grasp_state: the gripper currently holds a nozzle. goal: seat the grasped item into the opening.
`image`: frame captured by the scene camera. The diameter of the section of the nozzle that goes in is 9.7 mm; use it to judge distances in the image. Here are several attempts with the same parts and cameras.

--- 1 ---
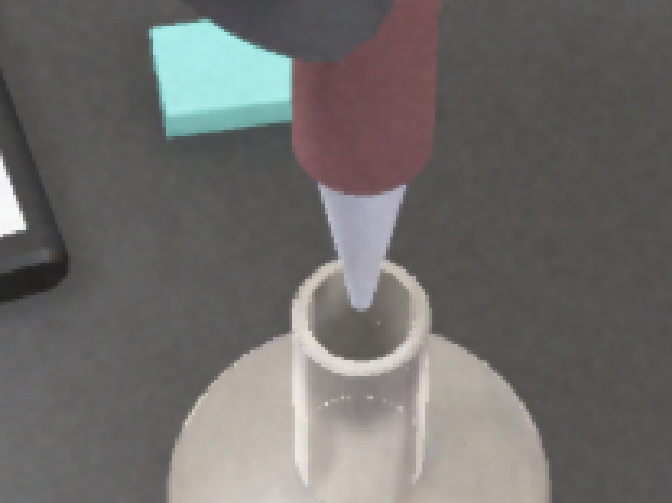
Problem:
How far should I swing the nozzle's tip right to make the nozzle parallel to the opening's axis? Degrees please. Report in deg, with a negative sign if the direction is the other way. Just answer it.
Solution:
0.0

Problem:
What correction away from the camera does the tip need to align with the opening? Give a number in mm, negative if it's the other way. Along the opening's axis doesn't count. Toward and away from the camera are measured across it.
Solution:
0.0

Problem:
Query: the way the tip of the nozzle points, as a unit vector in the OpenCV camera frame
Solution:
[-0.06, 0.57, 0.82]

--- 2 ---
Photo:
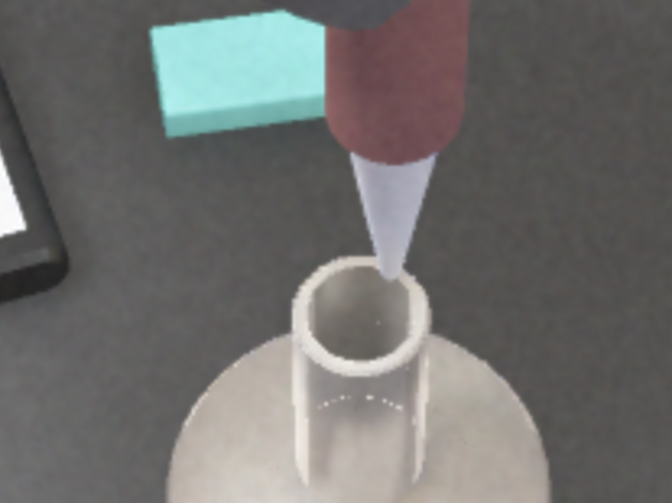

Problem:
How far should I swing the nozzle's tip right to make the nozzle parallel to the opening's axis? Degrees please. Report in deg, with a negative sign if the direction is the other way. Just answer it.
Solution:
0.0

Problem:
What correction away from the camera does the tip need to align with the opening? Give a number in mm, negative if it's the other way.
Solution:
-4.6

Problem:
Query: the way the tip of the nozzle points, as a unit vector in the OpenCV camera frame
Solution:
[-0.06, 0.57, 0.82]

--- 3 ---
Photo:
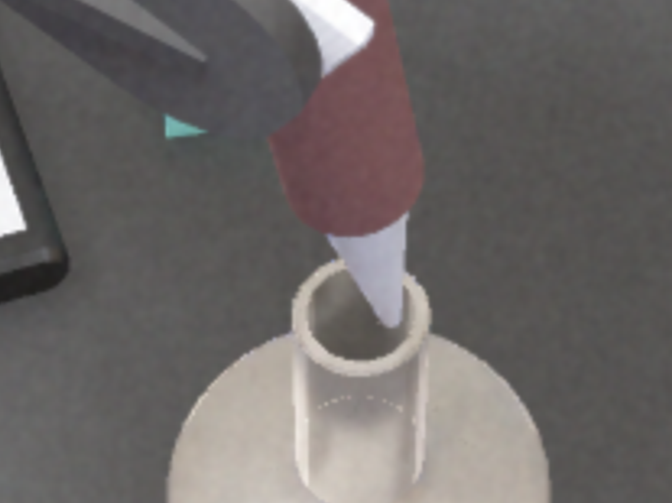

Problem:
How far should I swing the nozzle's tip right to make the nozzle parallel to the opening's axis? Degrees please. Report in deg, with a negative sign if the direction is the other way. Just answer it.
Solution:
-7.1

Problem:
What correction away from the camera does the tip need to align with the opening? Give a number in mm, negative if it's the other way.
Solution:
2.2

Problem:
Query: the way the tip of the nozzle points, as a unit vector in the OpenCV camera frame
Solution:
[0.07, 0.51, 0.85]

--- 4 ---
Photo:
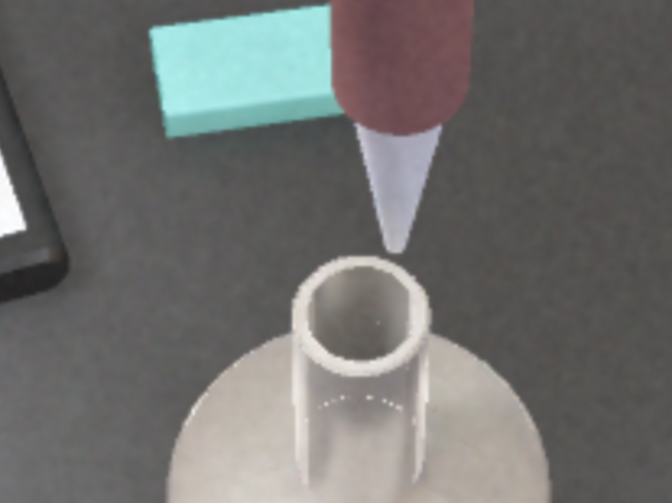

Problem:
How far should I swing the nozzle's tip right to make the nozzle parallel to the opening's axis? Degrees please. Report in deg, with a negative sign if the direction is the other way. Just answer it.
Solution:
0.0

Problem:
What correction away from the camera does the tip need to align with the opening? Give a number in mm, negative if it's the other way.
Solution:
-7.0

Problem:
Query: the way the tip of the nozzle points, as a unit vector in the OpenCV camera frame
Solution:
[-0.06, 0.57, 0.82]

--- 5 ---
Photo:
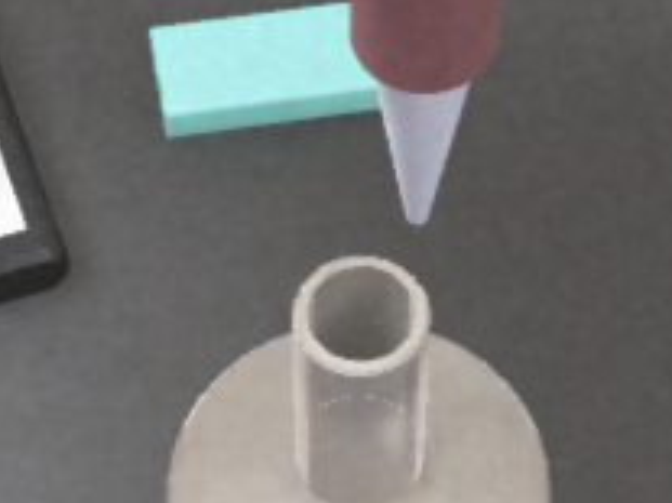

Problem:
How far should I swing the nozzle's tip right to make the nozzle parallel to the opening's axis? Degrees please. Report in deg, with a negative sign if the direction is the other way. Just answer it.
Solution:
0.0

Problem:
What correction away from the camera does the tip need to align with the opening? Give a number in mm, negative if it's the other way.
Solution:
2.3

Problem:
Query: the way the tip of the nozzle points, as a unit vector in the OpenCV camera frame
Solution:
[-0.06, 0.57, 0.82]

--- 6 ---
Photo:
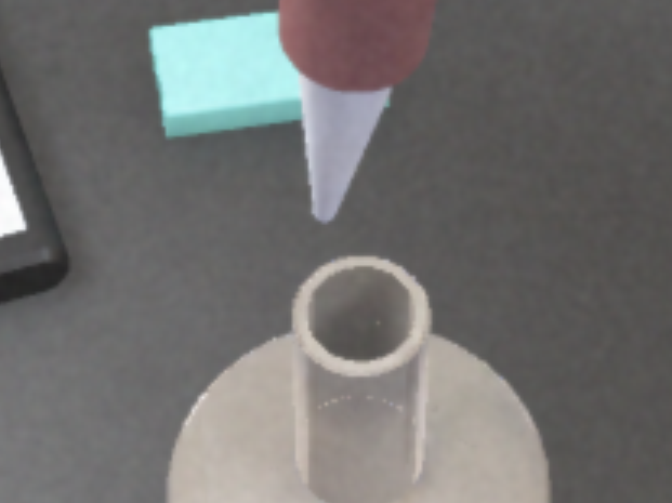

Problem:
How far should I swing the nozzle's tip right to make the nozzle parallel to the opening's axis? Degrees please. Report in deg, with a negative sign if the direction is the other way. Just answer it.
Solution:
4.8

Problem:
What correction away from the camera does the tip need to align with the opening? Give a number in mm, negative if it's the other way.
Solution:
3.7

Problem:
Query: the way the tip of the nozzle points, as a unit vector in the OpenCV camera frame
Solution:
[-0.14, 0.56, 0.81]

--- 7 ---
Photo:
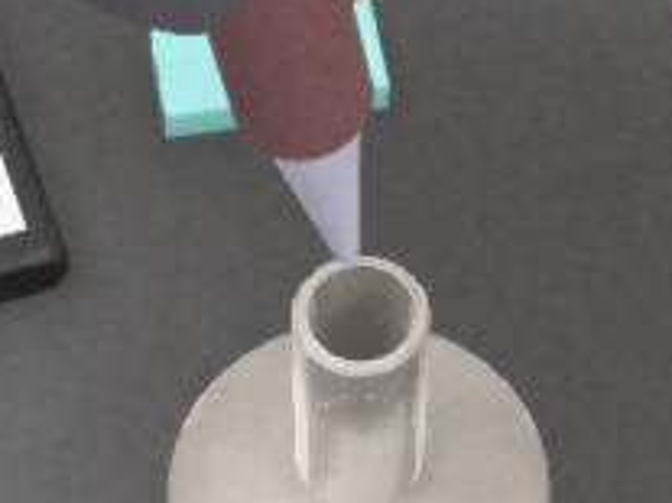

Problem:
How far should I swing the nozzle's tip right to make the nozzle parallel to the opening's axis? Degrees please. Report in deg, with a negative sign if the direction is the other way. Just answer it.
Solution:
-7.8

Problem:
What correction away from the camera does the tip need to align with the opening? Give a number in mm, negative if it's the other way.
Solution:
-0.9

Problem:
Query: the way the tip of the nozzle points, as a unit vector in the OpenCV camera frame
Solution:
[0.08, 0.54, 0.84]

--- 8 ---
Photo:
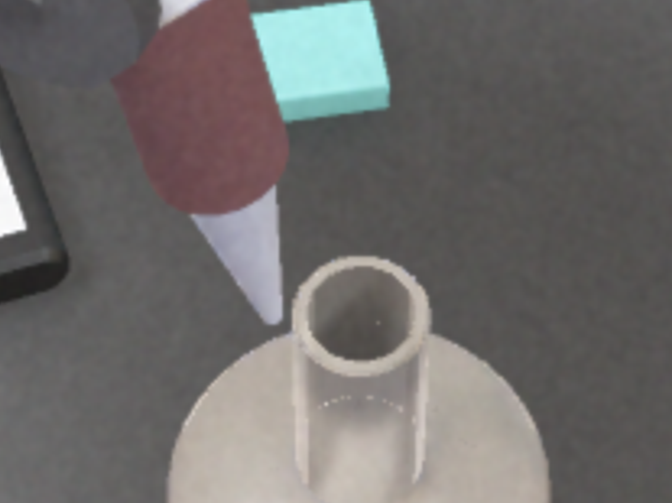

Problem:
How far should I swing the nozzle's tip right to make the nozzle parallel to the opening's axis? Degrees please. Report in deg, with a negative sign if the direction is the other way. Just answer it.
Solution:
-8.2

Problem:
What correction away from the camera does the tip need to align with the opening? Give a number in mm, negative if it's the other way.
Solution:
4.7

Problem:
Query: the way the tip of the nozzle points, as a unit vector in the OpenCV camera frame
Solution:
[0.08, 0.56, 0.83]
